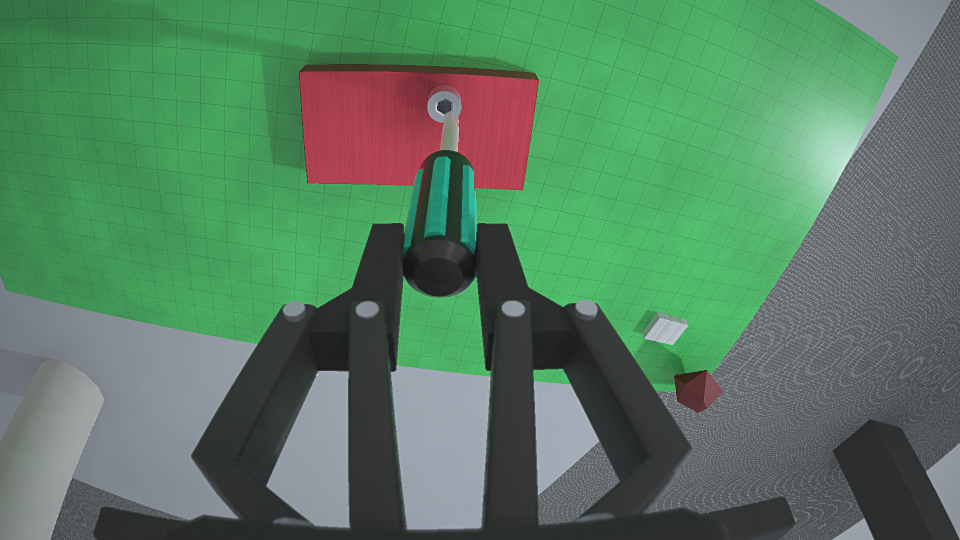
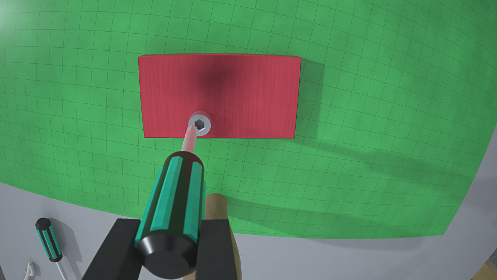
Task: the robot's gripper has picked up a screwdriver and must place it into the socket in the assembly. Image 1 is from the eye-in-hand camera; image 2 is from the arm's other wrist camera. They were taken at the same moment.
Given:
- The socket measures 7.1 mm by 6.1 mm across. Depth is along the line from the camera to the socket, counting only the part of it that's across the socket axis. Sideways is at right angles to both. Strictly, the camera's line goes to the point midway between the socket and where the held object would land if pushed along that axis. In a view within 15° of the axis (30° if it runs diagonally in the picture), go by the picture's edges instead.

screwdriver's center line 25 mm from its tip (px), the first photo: (449, 143)
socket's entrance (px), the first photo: (444, 107)
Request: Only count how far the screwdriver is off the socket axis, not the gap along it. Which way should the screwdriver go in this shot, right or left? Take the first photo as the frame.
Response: It should go left.
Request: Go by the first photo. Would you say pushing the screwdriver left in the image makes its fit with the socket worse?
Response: No
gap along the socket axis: 11.2 mm
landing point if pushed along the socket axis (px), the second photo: (194, 123)
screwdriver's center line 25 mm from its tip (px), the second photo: (188, 146)
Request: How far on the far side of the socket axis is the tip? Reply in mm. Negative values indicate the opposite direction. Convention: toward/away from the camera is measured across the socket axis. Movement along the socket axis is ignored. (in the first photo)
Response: 1.5
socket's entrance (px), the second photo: (199, 125)
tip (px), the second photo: (192, 129)
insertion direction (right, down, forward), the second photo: [-0.07, -0.38, 0.92]
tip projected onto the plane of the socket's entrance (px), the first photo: (451, 110)
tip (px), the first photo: (451, 119)
